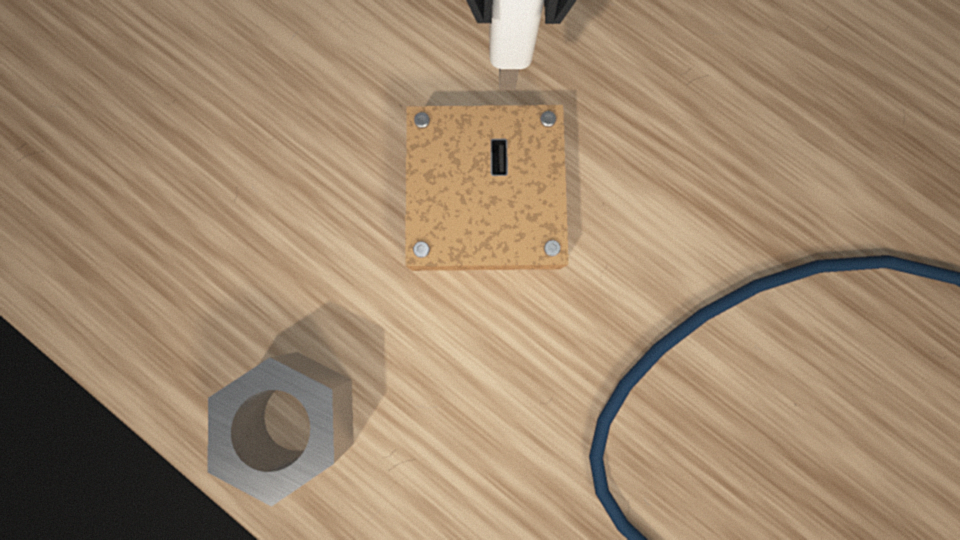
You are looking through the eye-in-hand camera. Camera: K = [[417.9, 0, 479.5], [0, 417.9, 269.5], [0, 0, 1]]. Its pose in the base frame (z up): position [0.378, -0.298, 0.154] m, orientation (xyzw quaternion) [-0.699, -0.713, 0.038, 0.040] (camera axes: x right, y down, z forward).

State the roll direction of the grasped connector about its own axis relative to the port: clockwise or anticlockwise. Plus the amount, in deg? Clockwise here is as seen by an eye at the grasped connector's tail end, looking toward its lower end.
clockwise, 1°

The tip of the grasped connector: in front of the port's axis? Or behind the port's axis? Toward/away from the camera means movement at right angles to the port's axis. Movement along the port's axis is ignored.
behind

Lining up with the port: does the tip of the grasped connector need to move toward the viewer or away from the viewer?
toward

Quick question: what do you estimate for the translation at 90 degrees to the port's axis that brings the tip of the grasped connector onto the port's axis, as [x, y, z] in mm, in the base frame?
[11.3, -0.4, 0.0]

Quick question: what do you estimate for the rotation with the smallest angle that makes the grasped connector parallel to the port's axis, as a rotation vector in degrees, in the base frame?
[0, 0, 0]

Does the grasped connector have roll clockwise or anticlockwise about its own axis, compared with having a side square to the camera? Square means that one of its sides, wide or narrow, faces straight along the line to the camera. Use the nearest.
anticlockwise

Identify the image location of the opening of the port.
x=499, y=157

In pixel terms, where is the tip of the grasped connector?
x=507, y=69

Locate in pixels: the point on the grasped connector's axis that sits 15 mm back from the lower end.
x=511, y=31

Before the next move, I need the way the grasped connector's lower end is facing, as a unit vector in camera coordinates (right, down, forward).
[0.00, 0.11, 0.99]

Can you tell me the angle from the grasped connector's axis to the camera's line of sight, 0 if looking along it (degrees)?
32°

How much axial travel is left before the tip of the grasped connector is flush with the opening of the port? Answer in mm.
33.8 mm

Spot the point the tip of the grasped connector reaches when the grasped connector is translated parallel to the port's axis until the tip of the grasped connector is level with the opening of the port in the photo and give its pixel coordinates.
x=500, y=126

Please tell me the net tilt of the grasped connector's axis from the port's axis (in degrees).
0°
